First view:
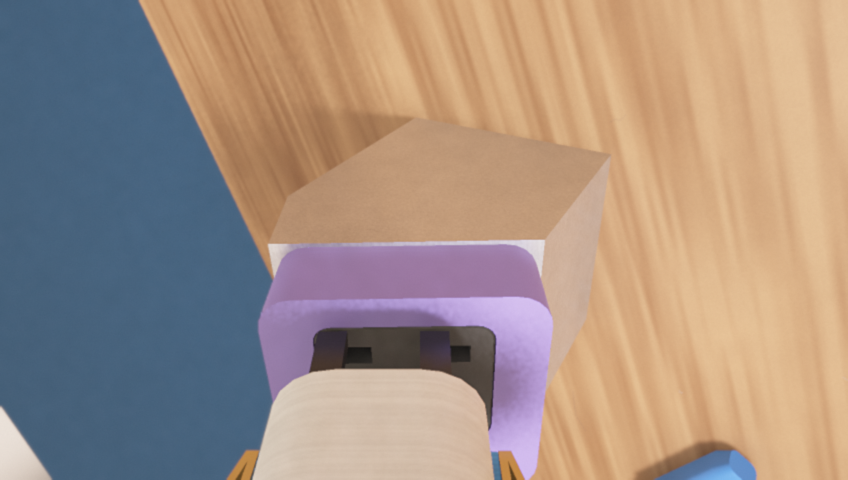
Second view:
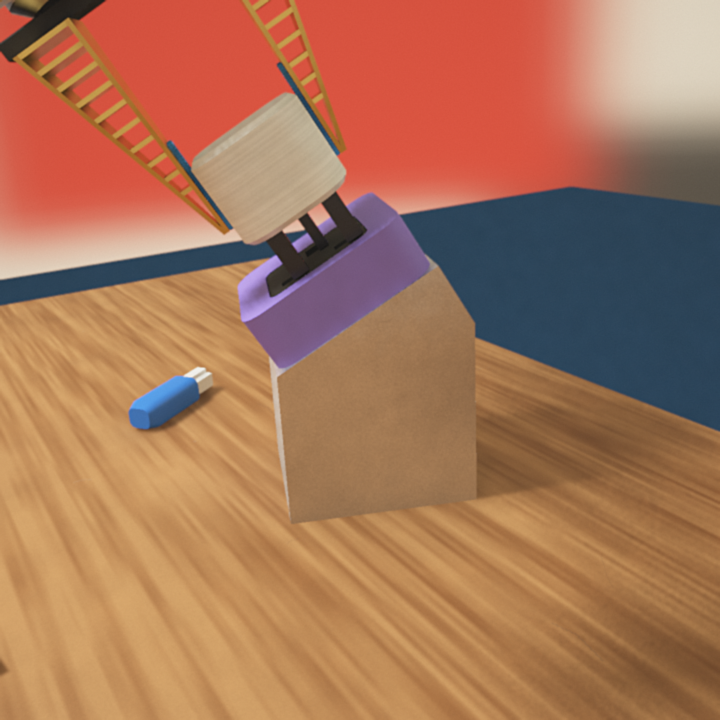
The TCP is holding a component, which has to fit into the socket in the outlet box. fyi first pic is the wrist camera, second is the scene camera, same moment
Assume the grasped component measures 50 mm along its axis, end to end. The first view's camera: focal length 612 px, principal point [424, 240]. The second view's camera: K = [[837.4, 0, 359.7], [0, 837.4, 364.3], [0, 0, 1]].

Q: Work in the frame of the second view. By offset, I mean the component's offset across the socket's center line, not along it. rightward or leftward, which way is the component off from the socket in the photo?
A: rightward

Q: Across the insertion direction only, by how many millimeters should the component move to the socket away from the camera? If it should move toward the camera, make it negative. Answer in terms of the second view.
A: +5.7 mm

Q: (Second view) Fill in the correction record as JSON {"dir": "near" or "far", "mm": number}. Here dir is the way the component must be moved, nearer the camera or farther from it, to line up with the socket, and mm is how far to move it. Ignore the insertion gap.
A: {"dir": "far", "mm": 5.7}

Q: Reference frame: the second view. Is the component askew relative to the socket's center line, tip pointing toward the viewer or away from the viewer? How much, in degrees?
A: 1 degree toward

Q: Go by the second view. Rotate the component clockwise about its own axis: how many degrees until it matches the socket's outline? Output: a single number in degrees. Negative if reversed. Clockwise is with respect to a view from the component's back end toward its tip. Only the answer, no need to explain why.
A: -1

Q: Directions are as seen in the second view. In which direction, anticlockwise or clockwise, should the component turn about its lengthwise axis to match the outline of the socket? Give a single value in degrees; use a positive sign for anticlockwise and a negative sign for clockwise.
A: 1
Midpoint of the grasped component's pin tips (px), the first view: [385, 368]
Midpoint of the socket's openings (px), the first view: [406, 385]
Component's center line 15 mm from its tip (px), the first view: [381, 420]
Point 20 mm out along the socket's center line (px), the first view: [404, 457]
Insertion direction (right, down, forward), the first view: [0.00, -0.52, 0.85]
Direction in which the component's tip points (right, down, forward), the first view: [0.00, -0.53, 0.85]
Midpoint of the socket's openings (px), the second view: [313, 255]
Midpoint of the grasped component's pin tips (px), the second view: [326, 250]
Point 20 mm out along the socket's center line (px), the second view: [281, 208]
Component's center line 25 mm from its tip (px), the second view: [284, 190]
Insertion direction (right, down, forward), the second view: [0.54, 0.76, 0.36]
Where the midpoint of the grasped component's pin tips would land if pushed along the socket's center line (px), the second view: [326, 251]
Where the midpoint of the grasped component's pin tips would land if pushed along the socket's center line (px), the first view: [385, 367]

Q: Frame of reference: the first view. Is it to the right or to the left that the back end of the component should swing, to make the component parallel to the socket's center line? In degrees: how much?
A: 0 degrees
